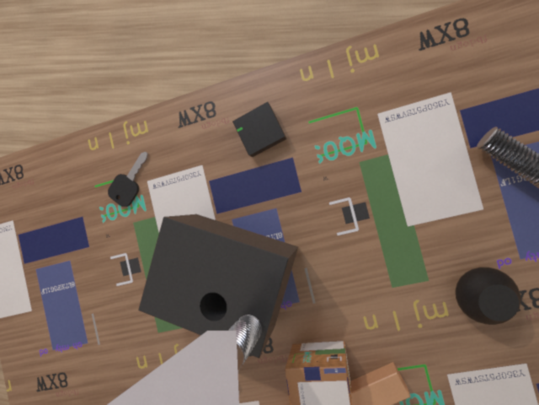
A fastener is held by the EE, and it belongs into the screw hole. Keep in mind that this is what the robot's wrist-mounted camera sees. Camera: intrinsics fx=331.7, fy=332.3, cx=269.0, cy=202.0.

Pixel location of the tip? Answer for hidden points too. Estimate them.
[249, 328]

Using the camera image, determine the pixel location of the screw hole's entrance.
[213, 306]

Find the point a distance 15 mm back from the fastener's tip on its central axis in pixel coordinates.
[241, 337]

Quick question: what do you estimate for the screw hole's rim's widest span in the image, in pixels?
29

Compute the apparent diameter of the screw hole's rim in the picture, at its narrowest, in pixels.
27

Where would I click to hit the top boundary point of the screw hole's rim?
[213, 292]

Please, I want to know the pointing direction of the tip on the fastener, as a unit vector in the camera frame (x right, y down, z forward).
[0.19, 0.03, 0.98]

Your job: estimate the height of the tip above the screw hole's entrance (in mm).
2.8

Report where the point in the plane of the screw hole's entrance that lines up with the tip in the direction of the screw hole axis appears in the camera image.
[250, 326]

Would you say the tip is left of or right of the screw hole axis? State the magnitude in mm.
22.7 mm right

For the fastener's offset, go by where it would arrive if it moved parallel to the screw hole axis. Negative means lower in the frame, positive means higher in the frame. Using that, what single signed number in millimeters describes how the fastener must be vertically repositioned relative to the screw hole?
+10.1 mm

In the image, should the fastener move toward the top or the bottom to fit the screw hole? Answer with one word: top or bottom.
top

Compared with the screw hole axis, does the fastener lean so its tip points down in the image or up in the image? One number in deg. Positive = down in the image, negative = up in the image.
2

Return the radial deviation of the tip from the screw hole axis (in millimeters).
24.9
